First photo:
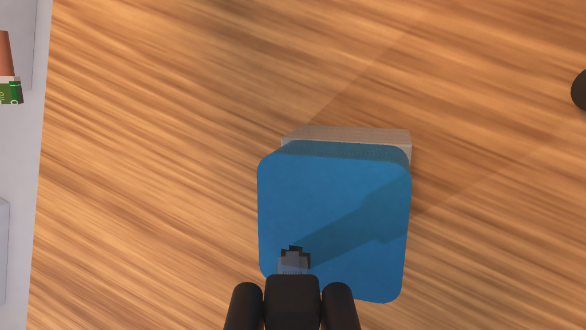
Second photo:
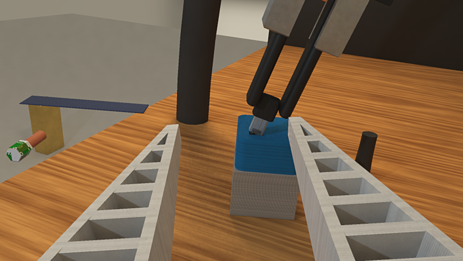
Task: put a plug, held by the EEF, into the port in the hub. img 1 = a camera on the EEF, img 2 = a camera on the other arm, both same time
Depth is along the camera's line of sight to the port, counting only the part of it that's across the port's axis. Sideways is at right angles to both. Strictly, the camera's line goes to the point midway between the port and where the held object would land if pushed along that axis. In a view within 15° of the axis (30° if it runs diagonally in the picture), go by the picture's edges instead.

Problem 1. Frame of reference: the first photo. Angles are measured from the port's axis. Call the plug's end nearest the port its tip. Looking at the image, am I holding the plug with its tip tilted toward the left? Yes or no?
Yes
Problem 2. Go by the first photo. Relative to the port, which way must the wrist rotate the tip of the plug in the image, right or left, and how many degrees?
Right, 16 degrees
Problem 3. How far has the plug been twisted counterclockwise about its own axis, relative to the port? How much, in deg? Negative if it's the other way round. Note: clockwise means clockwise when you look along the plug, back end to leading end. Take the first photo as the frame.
0
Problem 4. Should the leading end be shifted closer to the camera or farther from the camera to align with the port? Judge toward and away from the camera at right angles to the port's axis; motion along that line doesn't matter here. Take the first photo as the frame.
Closer
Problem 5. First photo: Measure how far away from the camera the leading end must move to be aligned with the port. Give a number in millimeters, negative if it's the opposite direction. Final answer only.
-1.2
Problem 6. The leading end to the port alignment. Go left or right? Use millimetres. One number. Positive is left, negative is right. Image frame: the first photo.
-0.3
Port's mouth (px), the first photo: (295, 259)
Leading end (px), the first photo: (292, 263)
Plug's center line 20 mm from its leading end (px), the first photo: (292, 297)
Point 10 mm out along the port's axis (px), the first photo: (287, 272)
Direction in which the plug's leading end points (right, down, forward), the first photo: [0.00, -0.30, 0.95]
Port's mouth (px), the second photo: (256, 133)
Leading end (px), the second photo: (255, 131)
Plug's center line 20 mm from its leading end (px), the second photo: (264, 111)
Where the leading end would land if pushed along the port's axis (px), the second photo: (255, 133)
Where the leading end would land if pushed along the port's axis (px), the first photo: (293, 260)
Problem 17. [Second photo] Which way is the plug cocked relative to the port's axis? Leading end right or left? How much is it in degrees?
17° left
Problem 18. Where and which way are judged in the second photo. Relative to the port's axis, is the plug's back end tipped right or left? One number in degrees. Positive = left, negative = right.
-17
